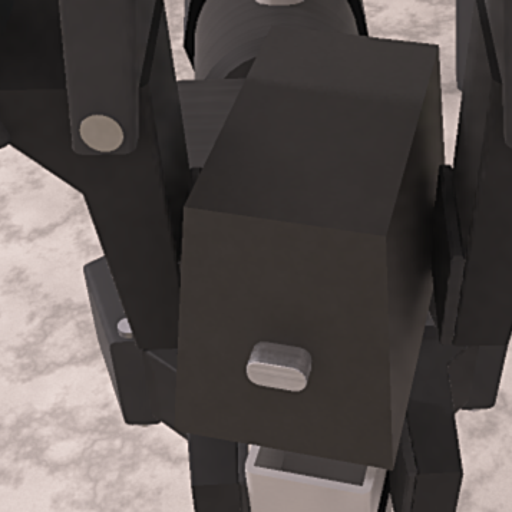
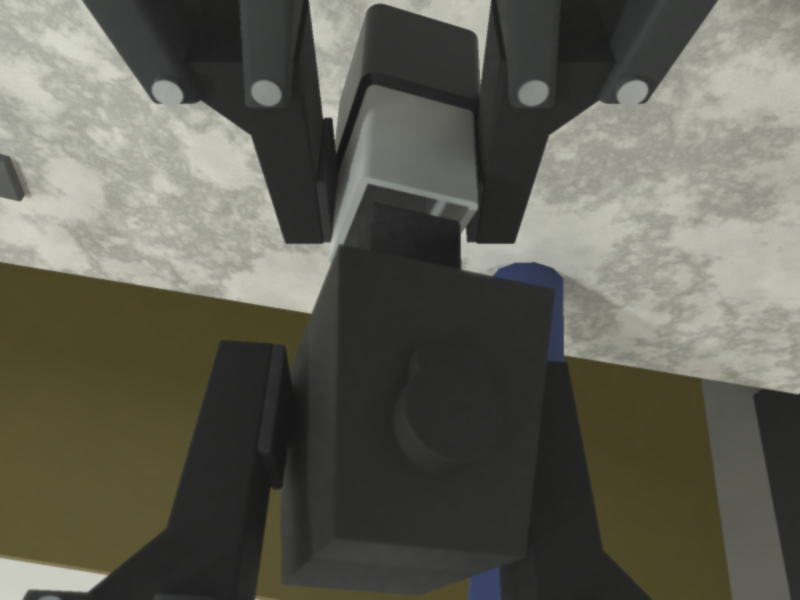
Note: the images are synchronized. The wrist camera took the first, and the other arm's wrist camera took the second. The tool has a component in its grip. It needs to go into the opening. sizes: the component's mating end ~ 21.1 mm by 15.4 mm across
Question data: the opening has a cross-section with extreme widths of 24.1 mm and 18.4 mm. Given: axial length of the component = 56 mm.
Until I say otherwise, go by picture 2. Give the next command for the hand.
Shift the component 1 mm away from the camera. Then slide it straight in.

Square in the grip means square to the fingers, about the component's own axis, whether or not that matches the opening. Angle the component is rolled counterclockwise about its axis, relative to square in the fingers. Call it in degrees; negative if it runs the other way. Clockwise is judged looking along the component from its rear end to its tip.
-13
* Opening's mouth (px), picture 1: (323, 419)
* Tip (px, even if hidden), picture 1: (324, 404)
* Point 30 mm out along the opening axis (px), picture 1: (323, 293)
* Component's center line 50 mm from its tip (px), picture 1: (322, 158)
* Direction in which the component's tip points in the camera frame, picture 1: [0.01, 0.60, 0.80]
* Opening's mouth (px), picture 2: (398, 235)
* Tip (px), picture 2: (399, 244)
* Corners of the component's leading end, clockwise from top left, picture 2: (375, 201), (457, 220), (419, 280), (347, 265)
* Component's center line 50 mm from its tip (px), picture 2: (387, 529)
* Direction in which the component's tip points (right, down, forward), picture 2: [0.03, -0.85, 0.52]
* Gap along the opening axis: 3 mm
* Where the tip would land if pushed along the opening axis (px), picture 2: (399, 232)
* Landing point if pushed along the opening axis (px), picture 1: (324, 414)
